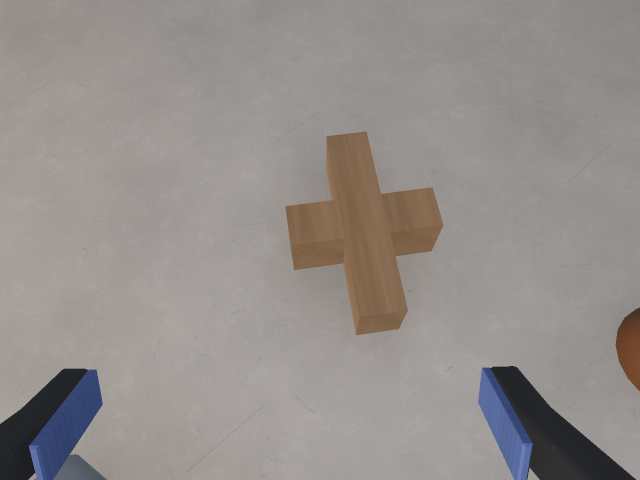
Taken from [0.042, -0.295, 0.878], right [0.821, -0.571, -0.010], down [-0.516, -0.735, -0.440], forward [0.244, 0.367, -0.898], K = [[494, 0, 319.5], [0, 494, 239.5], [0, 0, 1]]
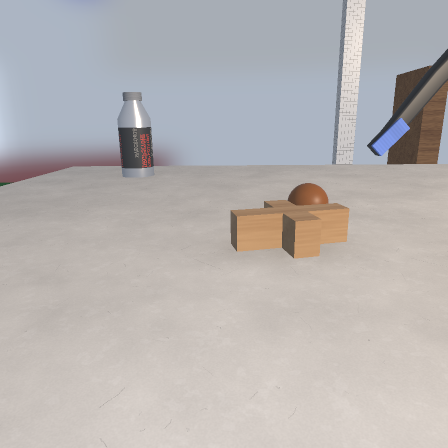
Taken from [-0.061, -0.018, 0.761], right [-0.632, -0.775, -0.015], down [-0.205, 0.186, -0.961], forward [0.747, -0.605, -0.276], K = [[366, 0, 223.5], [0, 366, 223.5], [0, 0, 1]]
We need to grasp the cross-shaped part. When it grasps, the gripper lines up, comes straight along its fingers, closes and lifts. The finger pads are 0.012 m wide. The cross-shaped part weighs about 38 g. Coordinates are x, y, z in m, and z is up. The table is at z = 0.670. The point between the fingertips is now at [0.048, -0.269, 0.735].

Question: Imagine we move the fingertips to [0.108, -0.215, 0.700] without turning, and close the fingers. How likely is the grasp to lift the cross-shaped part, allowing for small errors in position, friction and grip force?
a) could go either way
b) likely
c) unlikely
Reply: a

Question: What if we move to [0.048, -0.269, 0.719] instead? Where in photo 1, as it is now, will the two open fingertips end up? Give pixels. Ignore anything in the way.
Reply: [120, 395] and [465, 393]

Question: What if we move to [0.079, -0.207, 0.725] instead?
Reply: [121, 195] and [416, 193]

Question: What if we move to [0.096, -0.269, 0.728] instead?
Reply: [250, 300] and [586, 298]

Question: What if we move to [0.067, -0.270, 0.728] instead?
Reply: [170, 355] and [524, 353]

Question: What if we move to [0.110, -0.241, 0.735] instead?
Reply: [238, 204] and [559, 202]

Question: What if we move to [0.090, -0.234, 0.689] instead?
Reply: [204, 273] and [464, 271]
